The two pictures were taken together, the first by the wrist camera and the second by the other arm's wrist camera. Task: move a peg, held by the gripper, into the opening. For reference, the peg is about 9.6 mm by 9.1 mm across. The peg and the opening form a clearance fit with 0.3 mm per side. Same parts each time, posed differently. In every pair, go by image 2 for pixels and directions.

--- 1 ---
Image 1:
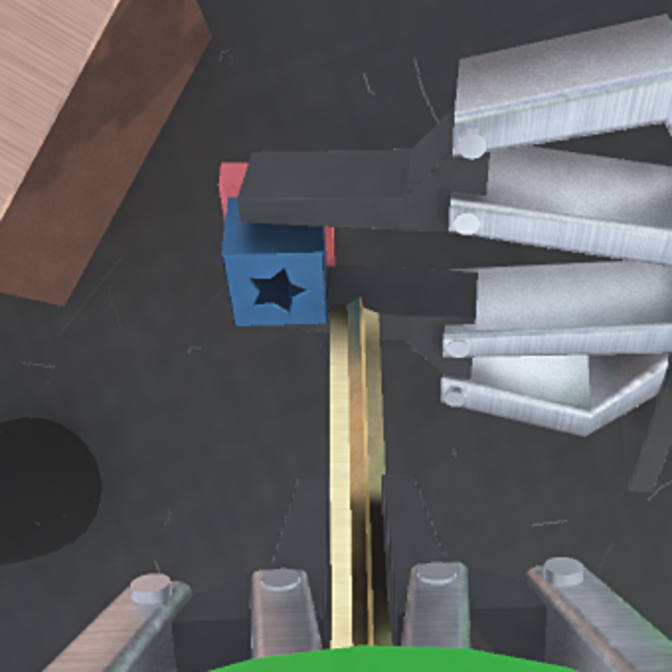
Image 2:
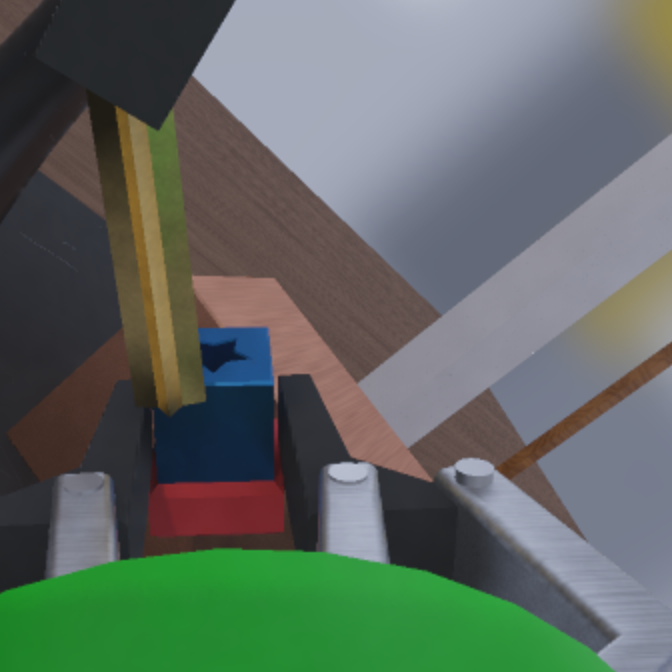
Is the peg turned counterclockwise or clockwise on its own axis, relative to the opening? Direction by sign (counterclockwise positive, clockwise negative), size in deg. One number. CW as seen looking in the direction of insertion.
0
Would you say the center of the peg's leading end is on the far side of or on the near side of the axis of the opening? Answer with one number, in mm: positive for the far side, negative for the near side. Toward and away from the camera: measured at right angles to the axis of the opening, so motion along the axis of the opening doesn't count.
-13
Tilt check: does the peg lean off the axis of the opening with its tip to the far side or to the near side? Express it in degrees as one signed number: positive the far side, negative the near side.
-1
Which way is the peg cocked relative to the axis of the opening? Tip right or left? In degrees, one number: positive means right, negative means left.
4
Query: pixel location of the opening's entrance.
(213, 353)
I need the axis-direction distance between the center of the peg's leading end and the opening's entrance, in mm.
0 mm

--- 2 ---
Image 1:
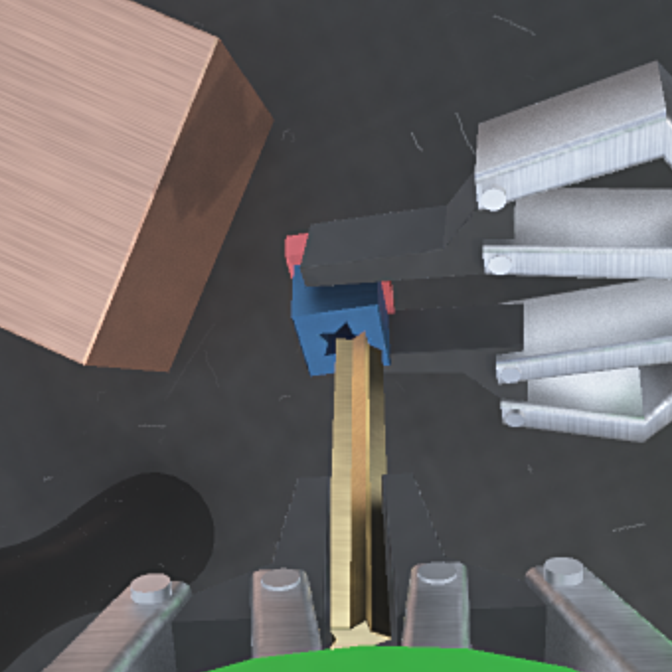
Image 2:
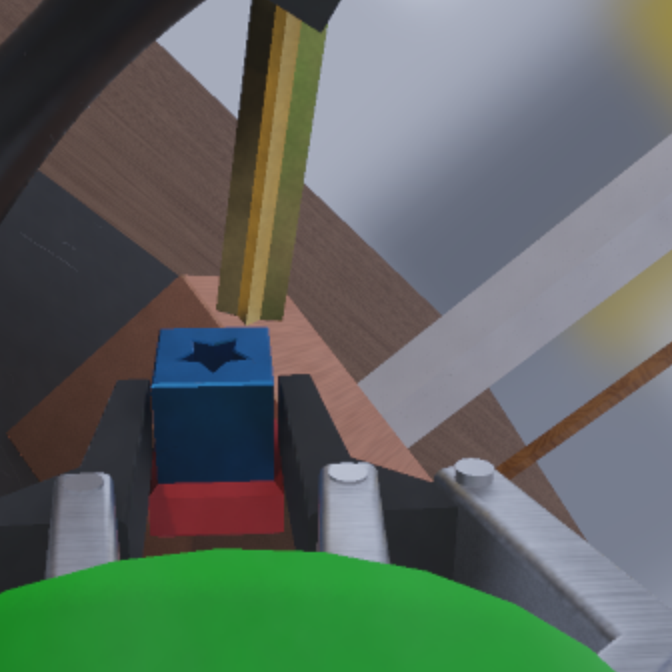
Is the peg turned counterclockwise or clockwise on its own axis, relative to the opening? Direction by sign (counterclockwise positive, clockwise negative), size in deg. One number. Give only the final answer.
-9
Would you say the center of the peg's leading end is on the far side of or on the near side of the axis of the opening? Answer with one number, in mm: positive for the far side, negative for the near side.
-4
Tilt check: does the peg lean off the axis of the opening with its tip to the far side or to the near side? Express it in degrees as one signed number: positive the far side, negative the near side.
0
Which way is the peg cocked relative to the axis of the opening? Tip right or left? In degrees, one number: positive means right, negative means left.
-7
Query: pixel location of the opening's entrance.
(213, 353)
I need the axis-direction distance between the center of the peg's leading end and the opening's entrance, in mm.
9 mm

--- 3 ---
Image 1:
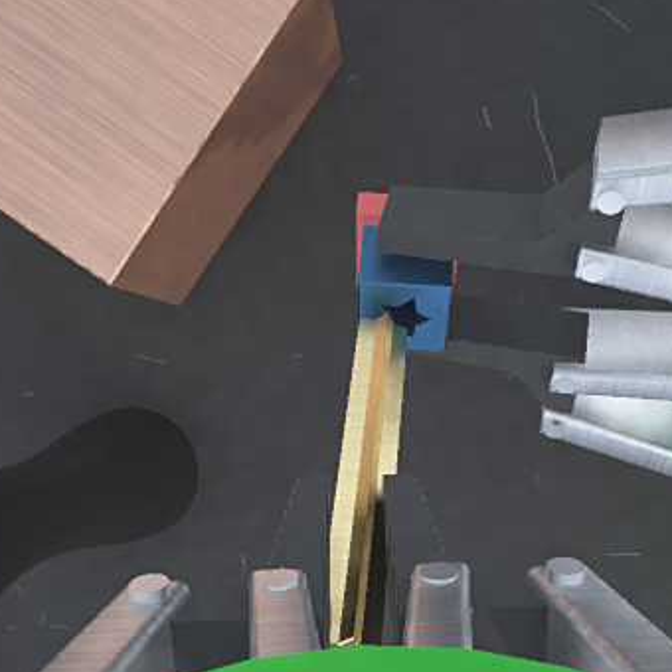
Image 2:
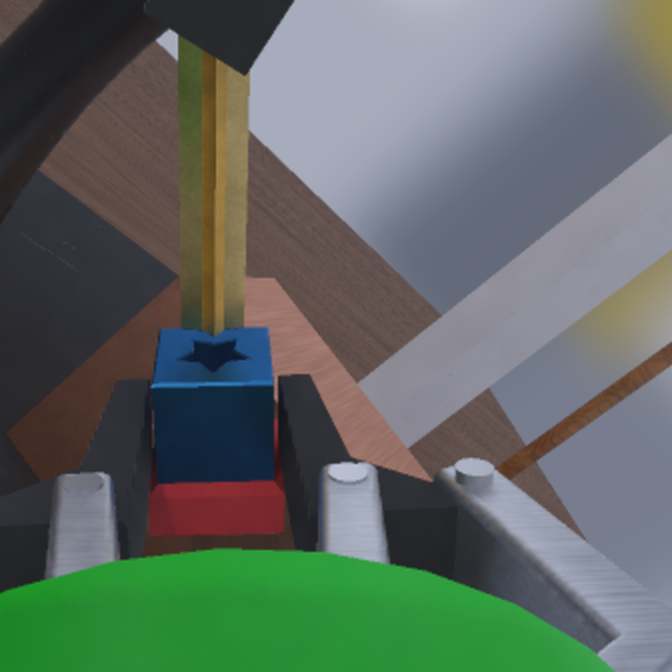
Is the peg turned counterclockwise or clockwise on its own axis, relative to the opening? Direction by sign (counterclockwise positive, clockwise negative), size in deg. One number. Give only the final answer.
5
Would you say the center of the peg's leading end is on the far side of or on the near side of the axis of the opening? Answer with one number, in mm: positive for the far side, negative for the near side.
4
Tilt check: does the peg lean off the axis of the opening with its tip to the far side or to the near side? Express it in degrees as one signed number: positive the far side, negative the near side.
-1
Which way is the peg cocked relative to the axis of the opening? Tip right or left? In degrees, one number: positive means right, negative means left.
-2
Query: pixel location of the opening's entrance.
(213, 353)
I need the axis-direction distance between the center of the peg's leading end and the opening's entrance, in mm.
3 mm

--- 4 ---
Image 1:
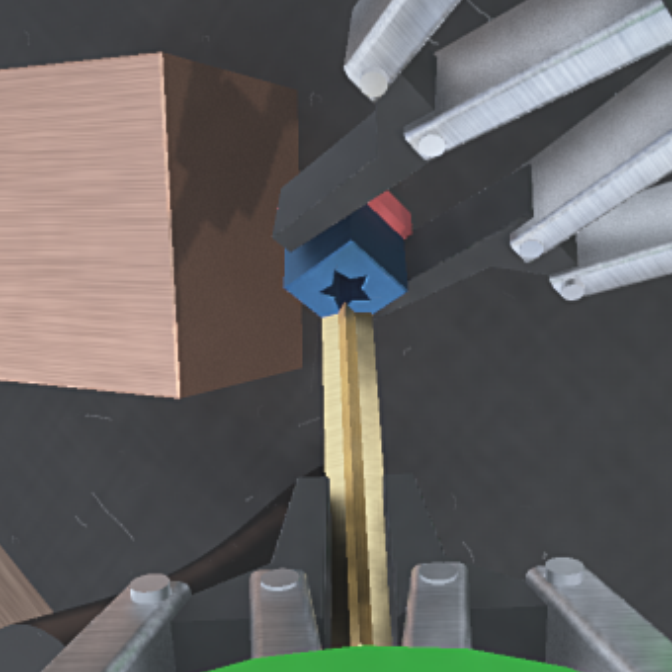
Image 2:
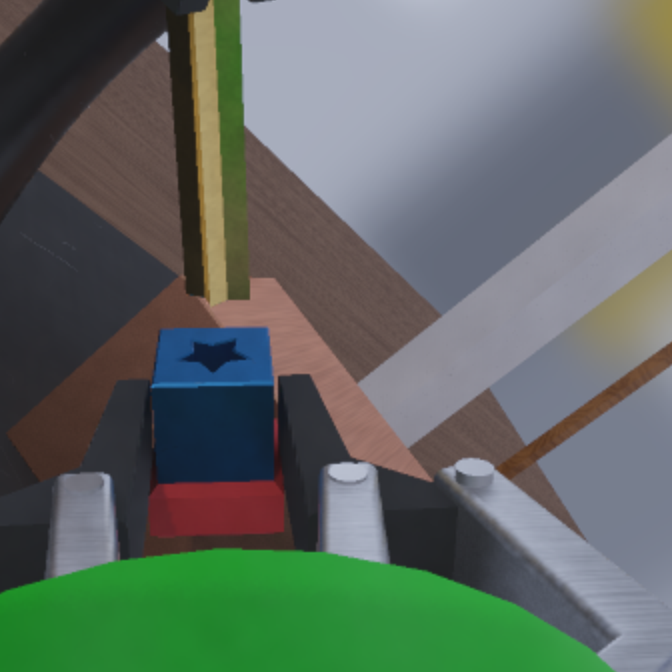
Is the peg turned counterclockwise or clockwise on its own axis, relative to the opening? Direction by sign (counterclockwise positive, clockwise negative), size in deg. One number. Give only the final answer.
-17
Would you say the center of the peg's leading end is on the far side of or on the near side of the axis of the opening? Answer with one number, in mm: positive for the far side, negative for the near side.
-1
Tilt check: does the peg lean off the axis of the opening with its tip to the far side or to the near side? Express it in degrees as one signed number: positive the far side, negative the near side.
0
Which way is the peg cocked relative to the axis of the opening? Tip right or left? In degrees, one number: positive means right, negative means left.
1
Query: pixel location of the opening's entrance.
(213, 353)
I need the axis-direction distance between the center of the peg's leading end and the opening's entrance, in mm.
10 mm

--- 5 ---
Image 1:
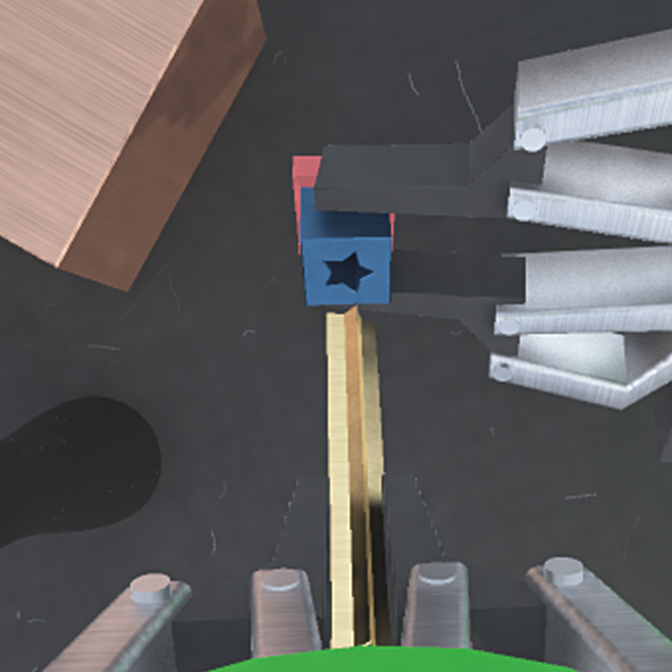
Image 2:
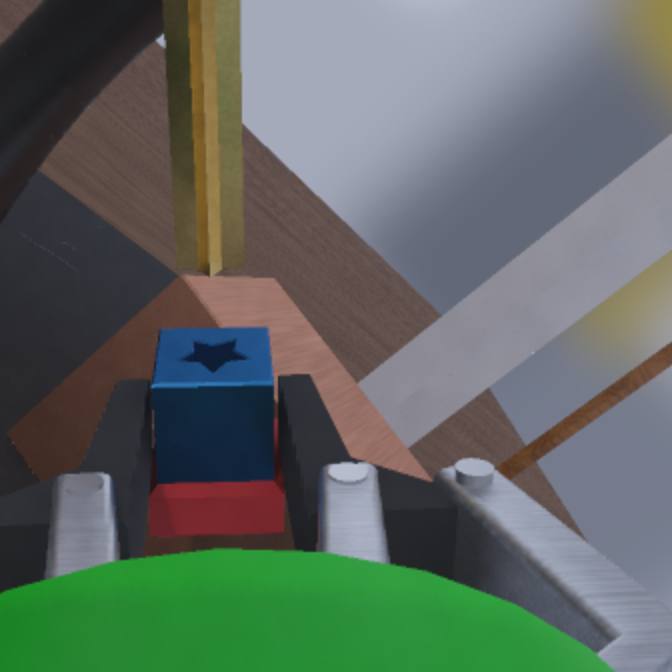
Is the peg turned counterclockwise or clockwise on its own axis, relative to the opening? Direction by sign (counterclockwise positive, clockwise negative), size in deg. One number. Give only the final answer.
0
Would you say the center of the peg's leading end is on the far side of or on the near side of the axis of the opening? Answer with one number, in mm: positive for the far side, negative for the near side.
0
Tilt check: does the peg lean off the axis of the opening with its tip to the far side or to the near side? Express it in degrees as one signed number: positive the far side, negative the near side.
0
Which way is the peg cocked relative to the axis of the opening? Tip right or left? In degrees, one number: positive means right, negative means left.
0
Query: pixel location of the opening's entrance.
(213, 353)
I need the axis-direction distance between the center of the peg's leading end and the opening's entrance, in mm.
14 mm

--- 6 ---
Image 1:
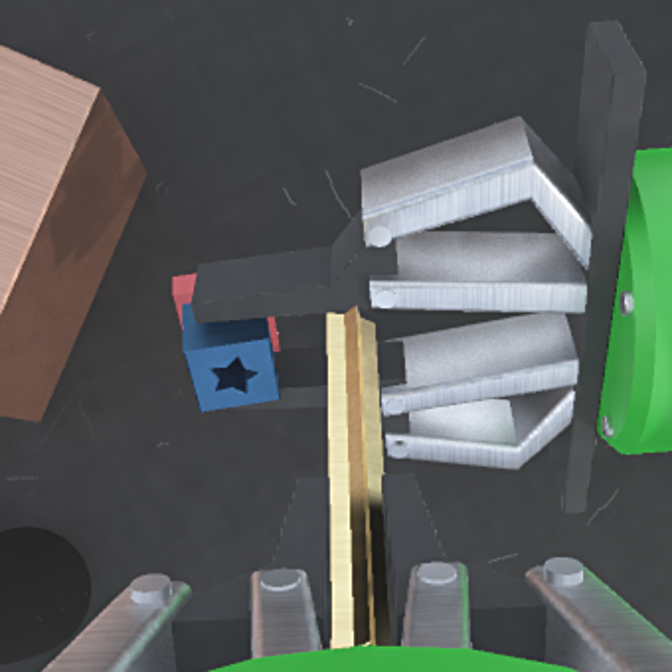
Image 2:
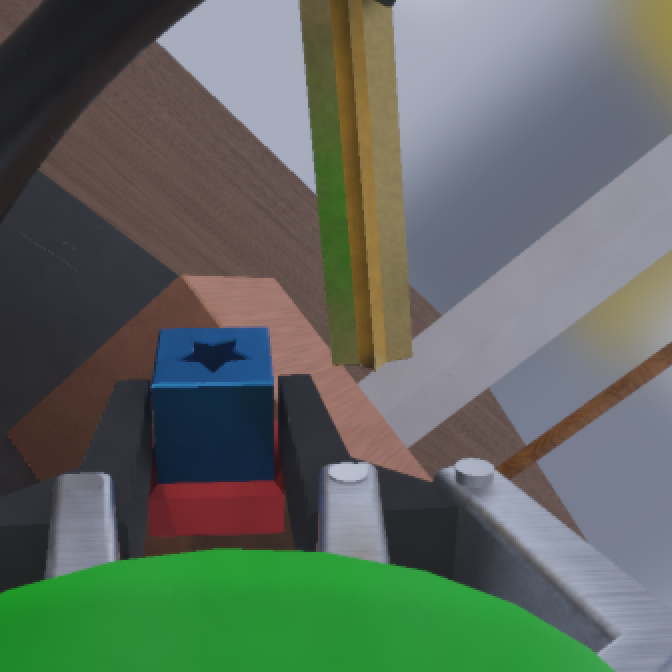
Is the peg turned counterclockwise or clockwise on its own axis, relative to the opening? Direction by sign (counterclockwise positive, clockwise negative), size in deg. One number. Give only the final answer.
-2
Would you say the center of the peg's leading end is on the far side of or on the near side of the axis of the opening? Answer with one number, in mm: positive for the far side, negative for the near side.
-24
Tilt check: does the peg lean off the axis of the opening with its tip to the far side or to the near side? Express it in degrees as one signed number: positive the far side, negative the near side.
-8
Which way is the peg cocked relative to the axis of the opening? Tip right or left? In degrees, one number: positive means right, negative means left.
6
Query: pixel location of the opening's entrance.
(213, 353)
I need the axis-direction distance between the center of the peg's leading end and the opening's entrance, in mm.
12 mm
